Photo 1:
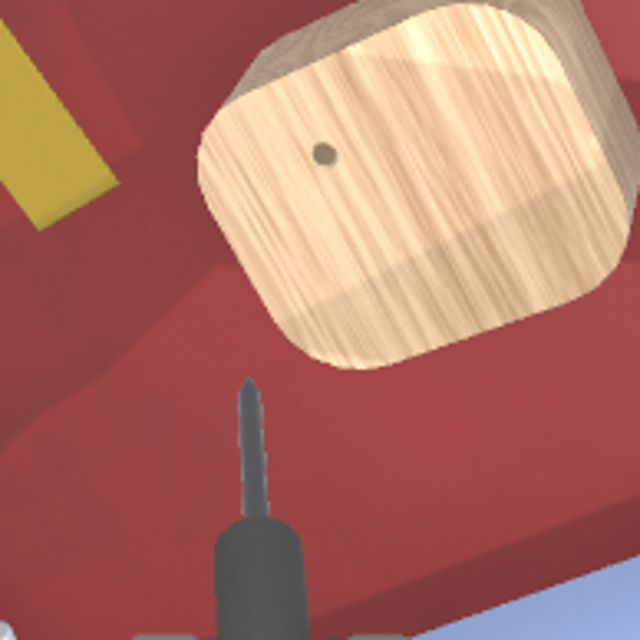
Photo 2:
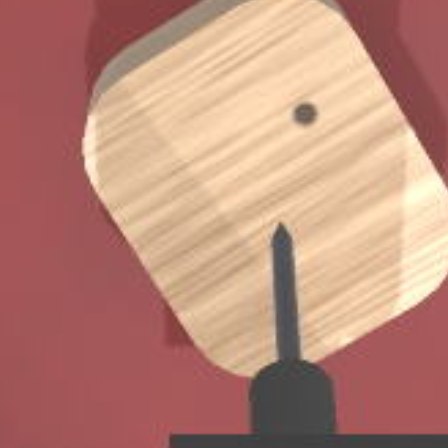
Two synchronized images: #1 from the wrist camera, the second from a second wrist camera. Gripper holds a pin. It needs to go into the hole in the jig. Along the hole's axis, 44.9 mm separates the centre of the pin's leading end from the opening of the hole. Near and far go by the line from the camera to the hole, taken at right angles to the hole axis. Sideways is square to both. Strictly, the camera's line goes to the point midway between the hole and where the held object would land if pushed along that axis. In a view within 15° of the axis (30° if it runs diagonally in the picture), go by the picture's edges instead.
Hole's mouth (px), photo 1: [322, 156]
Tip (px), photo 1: [248, 376]
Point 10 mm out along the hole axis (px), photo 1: [304, 188]
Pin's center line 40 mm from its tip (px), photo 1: [262, 615]
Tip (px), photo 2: [280, 223]
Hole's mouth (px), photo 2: [305, 114]
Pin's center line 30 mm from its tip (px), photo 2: [291, 388]
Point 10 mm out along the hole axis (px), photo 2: [311, 131]
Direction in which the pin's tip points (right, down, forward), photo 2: [0.01, -0.57, 0.82]
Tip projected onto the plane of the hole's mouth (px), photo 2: [259, 131]
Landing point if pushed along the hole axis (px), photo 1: [337, 203]
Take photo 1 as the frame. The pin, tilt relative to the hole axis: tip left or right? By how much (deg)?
Left, 16.2°
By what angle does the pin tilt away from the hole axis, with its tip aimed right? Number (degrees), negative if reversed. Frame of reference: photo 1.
-16.2
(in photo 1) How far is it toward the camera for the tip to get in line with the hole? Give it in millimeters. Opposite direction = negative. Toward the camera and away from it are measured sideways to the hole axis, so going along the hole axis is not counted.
5.0
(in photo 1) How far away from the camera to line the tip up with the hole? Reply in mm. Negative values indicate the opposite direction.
-5.0
